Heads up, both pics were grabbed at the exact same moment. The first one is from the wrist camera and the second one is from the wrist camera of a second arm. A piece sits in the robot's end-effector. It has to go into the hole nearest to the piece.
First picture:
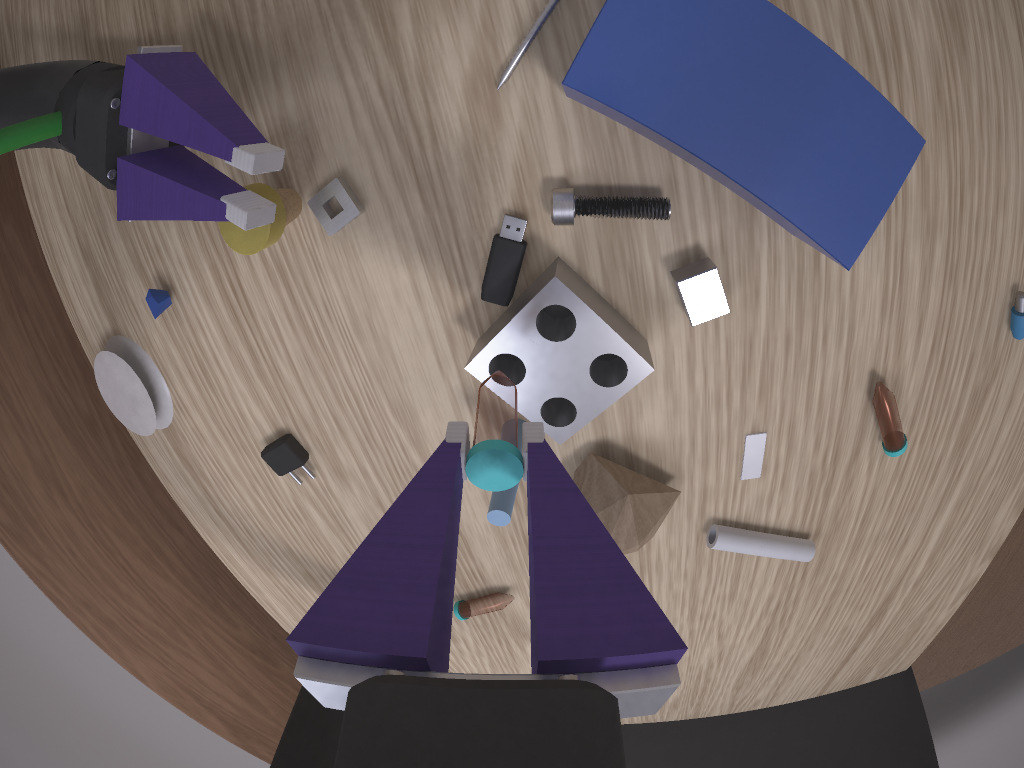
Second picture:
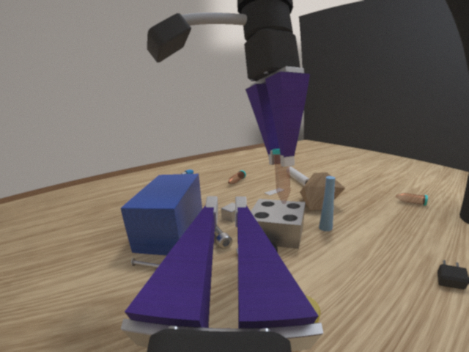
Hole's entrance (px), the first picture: (507, 370)
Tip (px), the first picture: (498, 374)
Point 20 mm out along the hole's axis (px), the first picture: (500, 390)
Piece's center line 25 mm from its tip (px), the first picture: (497, 405)
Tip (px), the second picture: (284, 203)
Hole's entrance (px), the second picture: (290, 217)
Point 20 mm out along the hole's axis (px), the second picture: (290, 203)
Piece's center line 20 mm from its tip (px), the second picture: (283, 187)
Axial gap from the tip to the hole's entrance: 22 mm
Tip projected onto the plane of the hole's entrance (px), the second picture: (283, 219)
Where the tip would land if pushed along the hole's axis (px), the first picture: (505, 352)
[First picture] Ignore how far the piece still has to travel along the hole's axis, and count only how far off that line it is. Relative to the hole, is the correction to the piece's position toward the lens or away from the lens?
Away from the lens
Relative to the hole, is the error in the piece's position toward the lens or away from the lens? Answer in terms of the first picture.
Toward the lens
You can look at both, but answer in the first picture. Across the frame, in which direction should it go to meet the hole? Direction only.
right
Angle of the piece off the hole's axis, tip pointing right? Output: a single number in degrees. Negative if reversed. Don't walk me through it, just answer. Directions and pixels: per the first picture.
-8
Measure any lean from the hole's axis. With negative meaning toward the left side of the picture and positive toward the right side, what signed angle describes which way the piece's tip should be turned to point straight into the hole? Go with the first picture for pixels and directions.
+8°
